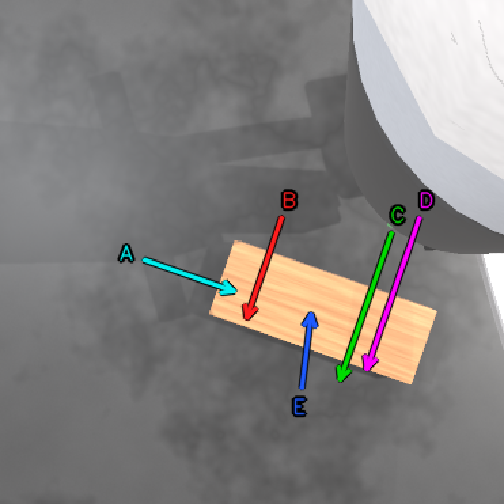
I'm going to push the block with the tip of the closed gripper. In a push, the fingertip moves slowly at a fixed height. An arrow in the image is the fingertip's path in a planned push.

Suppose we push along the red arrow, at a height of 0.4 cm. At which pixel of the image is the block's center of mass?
(323, 310)

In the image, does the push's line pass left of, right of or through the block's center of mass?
Left of it

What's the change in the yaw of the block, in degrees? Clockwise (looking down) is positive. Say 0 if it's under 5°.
-44
